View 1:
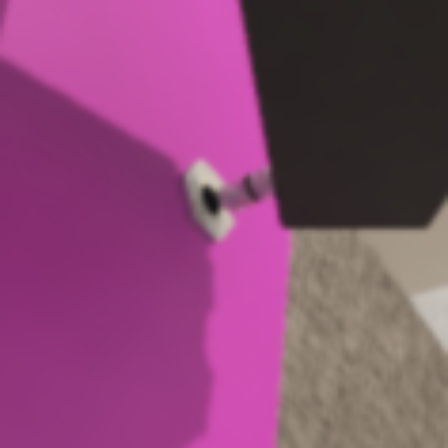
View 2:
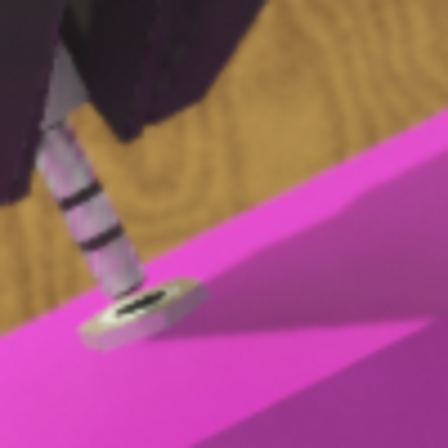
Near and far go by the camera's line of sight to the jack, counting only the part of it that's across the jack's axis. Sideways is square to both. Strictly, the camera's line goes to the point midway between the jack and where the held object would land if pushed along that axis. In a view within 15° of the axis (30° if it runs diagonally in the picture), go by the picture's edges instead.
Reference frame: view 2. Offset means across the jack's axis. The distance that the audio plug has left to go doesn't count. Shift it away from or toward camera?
Toward
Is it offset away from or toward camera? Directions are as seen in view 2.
Away
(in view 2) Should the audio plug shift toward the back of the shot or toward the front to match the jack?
Toward the front
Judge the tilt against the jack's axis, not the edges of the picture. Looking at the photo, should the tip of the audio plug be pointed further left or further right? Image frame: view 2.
It should be pointed further left.
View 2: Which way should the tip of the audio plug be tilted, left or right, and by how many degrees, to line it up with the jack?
Left, 3.7 degrees
